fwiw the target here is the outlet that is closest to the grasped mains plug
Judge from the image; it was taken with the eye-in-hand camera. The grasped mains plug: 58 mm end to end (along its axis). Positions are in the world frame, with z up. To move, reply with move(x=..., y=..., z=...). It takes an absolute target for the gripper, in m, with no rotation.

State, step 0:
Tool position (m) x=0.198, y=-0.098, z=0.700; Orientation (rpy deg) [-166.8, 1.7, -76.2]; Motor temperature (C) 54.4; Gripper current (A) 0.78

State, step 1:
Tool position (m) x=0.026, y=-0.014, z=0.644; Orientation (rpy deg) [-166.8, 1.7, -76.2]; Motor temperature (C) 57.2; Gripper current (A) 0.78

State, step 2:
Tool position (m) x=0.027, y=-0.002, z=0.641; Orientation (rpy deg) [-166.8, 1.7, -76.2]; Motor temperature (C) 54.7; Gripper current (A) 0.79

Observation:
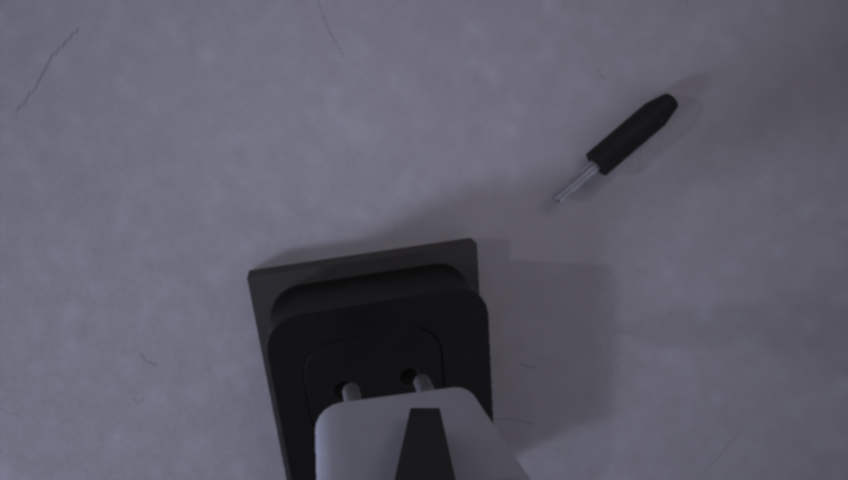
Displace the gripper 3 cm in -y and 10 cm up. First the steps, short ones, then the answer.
Now at x=0.027, y=-0.002, z=0.641
Move by x=0.000, y=-0.030, z=0.100
x: 0.027 + 0.000 = 0.027
y: -0.002 - 0.030 = -0.032
z: 0.641 + 0.100 = 0.741
Answer: move(x=0.027, y=-0.032, z=0.741)
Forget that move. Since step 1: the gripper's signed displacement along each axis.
x=0.001, y=0.012, z=-0.003
